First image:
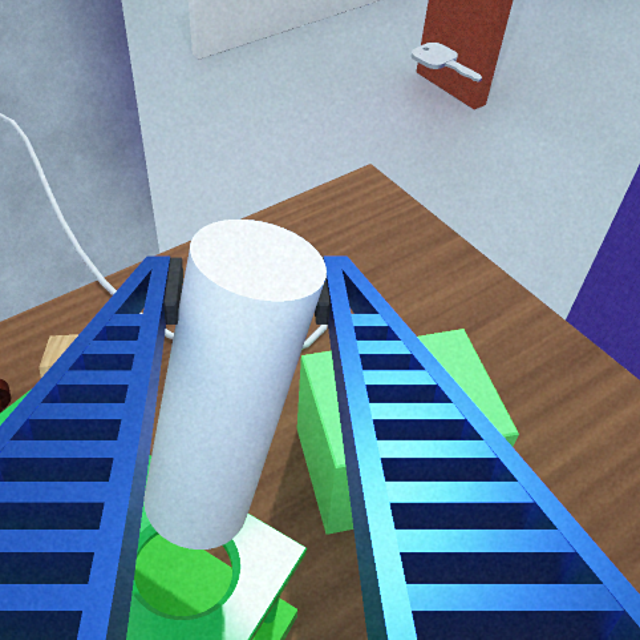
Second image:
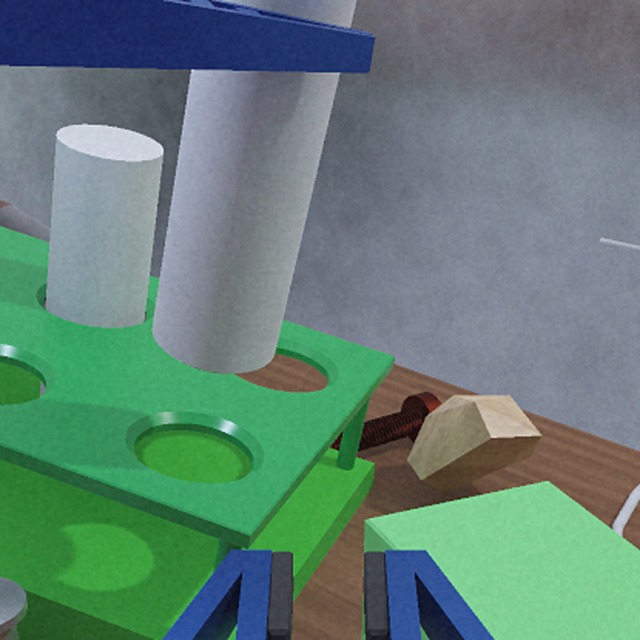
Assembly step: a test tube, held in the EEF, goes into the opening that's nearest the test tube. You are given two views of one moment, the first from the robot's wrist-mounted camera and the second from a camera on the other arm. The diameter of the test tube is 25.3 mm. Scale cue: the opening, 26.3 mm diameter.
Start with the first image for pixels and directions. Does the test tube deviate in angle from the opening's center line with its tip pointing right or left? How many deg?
left, 6°
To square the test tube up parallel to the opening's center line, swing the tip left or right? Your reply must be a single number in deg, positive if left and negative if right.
-6
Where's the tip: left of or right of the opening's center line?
right
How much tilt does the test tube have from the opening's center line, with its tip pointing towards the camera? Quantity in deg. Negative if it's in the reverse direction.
+1
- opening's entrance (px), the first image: (183, 563)
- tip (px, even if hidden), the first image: (195, 504)
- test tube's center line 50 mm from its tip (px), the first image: (234, 353)
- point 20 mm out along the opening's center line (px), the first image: (186, 518)
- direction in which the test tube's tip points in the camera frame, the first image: [-0.20, 0.79, 0.58]
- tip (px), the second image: (213, 342)
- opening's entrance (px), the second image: (195, 445)
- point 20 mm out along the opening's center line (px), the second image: (208, 362)
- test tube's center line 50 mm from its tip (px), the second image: (260, 99)
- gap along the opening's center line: 26 mm
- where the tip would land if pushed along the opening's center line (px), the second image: (197, 450)
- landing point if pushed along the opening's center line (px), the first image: (191, 563)
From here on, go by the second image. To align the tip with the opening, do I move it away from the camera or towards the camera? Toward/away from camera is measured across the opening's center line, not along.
away
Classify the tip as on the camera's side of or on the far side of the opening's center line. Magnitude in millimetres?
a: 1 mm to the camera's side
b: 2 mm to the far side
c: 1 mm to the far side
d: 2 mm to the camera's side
d
